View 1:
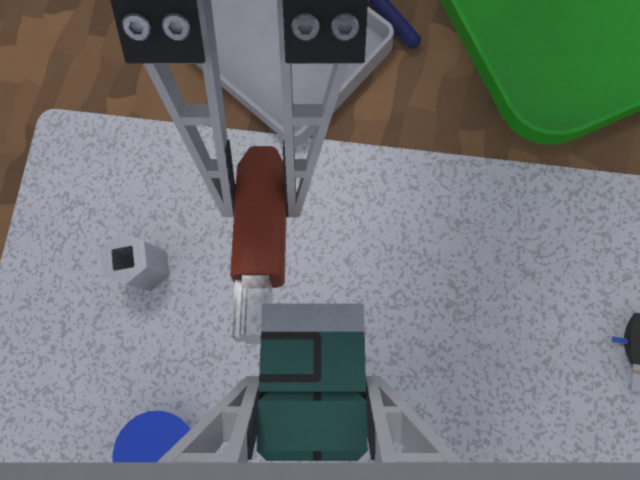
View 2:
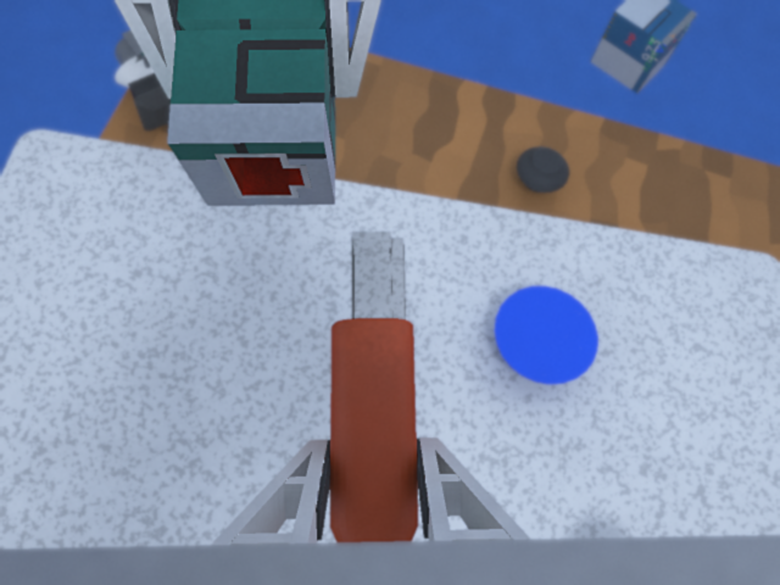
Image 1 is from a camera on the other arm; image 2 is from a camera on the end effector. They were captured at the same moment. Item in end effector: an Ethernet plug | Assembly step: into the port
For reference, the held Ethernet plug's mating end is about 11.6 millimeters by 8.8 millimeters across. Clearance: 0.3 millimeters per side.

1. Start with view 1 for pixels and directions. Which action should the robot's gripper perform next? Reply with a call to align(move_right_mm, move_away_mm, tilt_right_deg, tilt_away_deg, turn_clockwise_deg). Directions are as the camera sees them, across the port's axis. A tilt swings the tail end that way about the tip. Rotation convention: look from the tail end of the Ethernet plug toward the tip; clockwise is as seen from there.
align(12.8, -27.3, 0, 0, 0)
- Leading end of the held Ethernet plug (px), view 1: (255, 339)
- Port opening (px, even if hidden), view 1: (313, 315)
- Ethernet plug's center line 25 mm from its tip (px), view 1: (259, 244)
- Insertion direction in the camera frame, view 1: [0.00, 0.93, -0.36]
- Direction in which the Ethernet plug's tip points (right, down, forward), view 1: [0.00, 0.93, -0.36]
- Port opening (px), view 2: (259, 177)
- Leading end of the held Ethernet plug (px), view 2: (371, 242)
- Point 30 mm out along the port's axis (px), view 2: (251, 399)
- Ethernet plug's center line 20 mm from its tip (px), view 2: (373, 356)
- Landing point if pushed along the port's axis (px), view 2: (371, 241)
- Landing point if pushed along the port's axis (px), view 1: (255, 340)
